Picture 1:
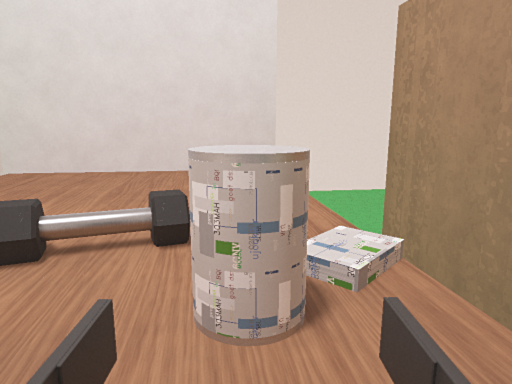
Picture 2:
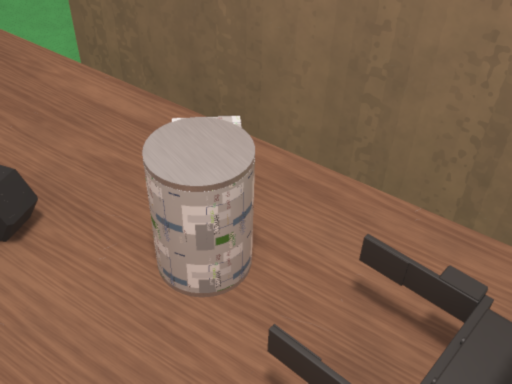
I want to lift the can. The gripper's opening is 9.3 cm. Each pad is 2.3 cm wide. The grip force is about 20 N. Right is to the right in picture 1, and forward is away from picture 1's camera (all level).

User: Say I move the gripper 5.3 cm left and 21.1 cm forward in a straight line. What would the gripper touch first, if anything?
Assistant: The can
